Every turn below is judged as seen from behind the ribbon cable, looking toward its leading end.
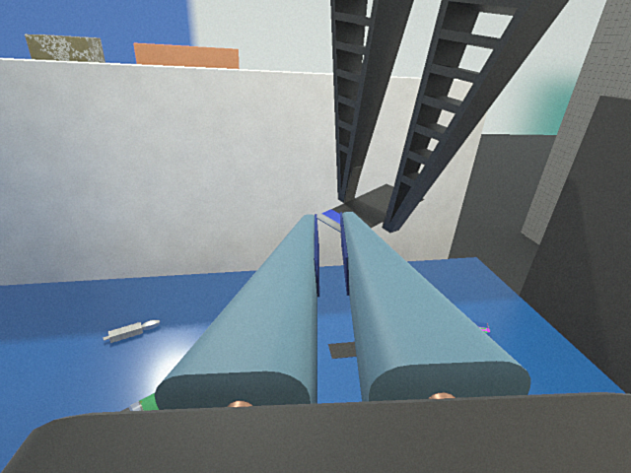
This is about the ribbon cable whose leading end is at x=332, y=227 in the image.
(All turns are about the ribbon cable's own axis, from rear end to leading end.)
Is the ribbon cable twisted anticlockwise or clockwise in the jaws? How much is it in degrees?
6° clockwise
